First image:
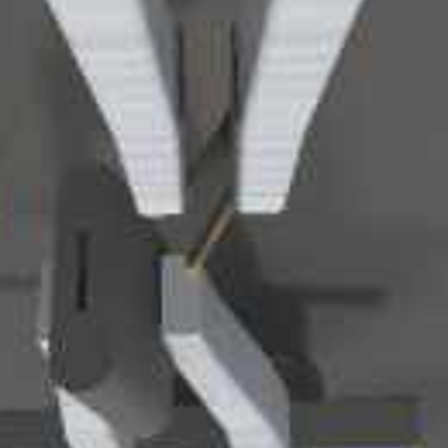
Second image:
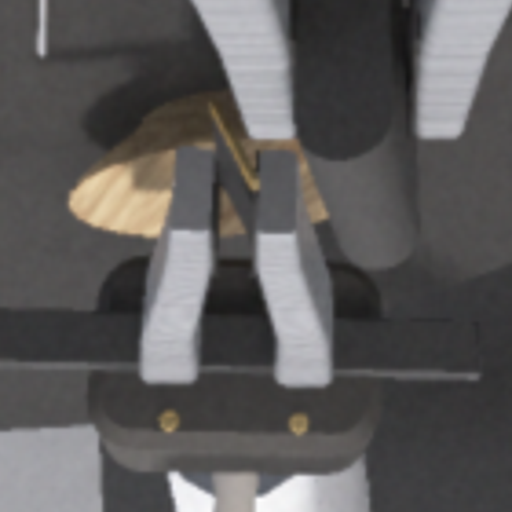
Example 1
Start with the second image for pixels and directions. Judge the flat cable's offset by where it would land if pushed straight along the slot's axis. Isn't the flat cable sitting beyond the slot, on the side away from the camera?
Yes
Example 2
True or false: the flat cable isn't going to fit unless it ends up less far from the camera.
True
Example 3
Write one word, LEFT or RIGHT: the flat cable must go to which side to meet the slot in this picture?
RIGHT
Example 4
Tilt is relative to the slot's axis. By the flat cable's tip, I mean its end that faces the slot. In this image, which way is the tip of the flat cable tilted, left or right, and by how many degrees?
Right, 11.2 degrees
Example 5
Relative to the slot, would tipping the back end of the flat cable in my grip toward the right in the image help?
Yes
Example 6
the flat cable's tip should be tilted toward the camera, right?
no
